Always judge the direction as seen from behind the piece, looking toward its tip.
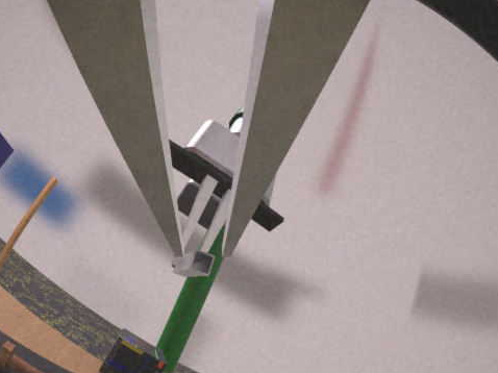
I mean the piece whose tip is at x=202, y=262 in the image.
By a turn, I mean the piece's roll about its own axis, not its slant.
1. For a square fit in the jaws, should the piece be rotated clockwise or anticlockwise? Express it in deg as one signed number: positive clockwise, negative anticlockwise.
-10.8
